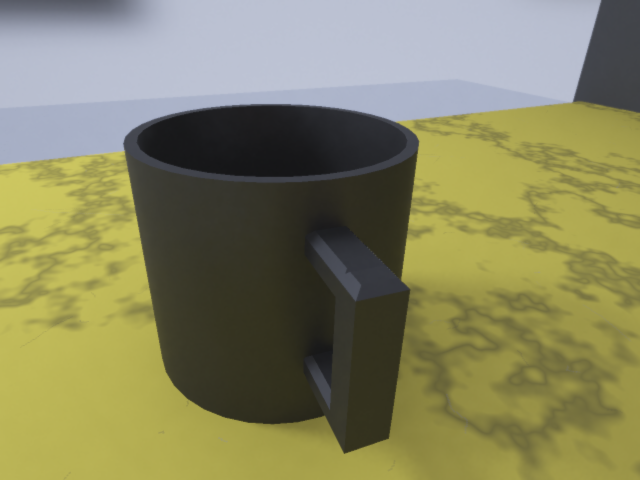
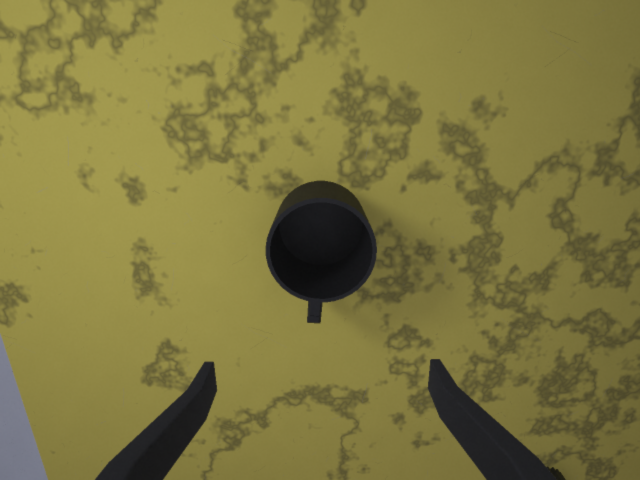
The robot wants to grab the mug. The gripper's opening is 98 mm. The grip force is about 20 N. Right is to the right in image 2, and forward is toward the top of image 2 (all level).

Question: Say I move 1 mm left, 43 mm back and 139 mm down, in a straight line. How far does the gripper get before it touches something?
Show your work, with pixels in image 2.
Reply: Path of the gripper's tip: (322, 375) to (319, 310)
Height above the table: 211 mm to 71 mm
Nothing is in the way.
Answer: All the way
